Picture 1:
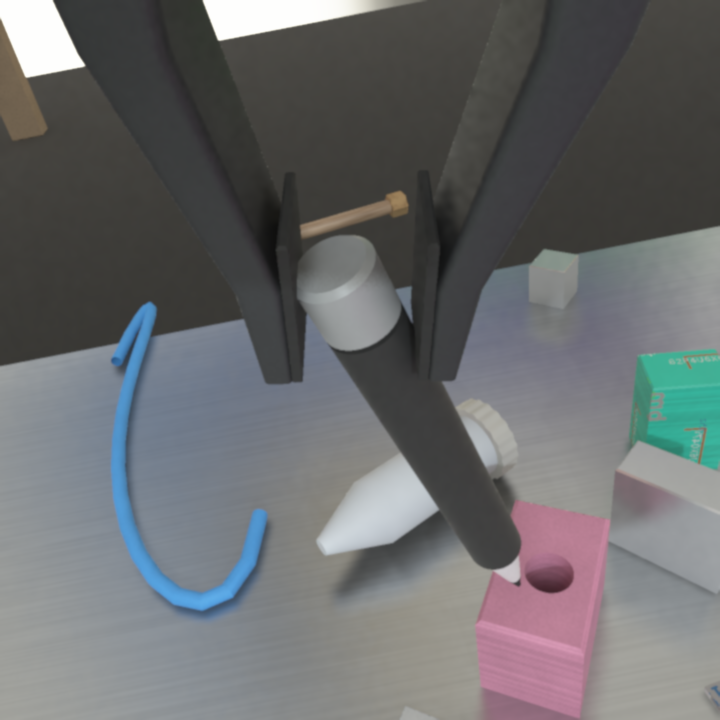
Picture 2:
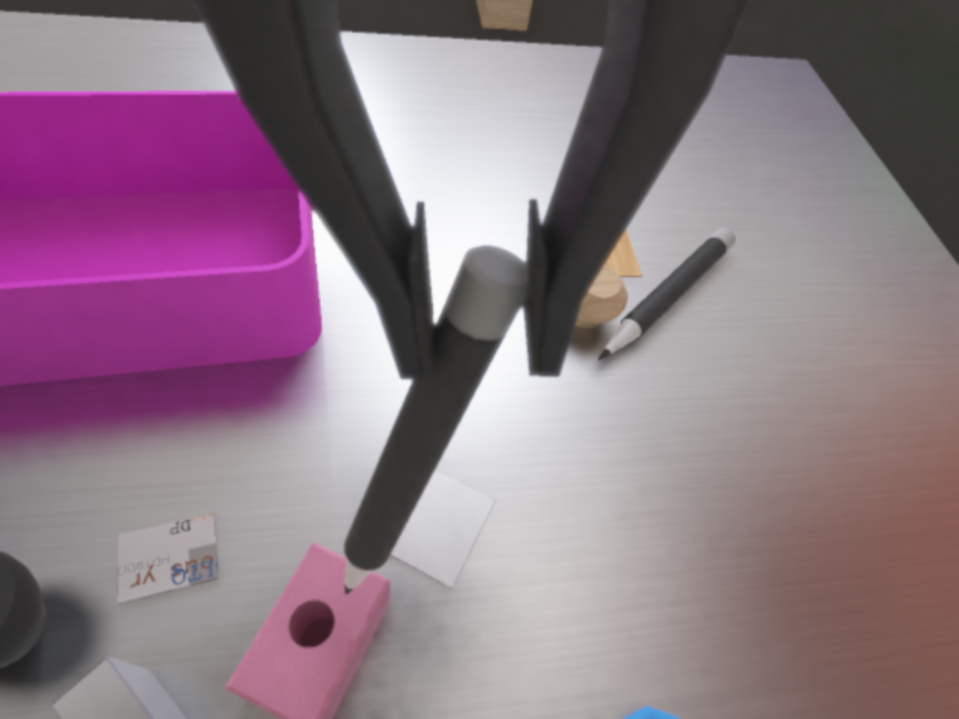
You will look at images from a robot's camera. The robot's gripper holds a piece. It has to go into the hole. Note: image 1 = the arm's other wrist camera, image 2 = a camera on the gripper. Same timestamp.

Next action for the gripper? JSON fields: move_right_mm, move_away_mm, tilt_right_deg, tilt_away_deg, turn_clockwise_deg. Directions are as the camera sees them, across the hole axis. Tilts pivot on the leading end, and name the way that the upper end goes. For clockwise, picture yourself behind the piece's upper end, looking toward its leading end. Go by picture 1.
{"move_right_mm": 8.0, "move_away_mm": 9.2, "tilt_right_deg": 11, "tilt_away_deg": 16, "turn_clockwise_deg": 0}
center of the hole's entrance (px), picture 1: x=549, y=572
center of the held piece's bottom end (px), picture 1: x=518, y=584
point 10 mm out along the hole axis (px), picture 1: x=549, y=549
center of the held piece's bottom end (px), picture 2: x=346, y=592
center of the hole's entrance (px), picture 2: x=311, y=623
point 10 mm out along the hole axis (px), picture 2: x=308, y=617
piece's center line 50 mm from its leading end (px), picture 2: x=389, y=502
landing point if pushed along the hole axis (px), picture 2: x=347, y=597
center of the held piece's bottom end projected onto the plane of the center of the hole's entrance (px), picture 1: x=518, y=599

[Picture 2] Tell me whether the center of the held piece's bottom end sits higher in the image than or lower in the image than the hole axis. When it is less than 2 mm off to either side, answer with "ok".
higher

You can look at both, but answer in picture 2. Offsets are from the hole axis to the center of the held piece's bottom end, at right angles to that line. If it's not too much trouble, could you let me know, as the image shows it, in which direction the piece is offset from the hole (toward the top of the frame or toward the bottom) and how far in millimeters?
Toward the top of the frame, 7.6 mm

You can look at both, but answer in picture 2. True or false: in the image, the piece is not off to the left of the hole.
True

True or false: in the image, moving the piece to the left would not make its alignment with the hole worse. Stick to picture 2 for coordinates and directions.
True
